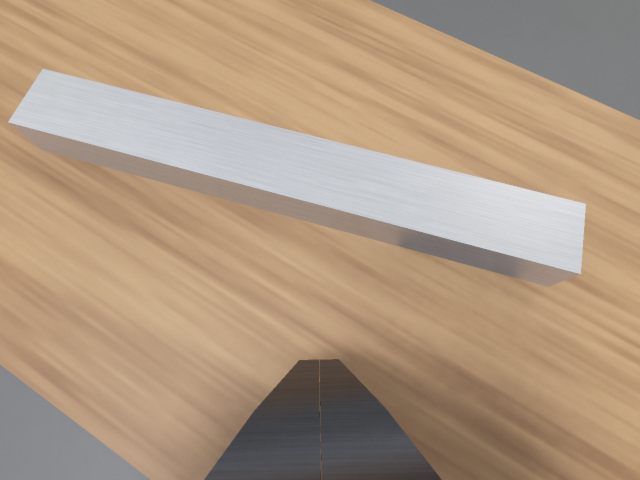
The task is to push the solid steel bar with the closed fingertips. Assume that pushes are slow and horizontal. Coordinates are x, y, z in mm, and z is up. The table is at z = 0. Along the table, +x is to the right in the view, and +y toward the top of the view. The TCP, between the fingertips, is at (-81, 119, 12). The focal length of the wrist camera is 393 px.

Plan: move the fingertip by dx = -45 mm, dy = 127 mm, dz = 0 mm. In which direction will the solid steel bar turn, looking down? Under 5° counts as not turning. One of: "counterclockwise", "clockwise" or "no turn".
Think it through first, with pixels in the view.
The push goes from (319, 374) to (219, 76).
In the view, it goes mostly up.
The center of mass is at (288, 174).
The push's line passes left of the center of mass.
Pushing up, left of the center of mass, turns it clockwise.
Answer: clockwise
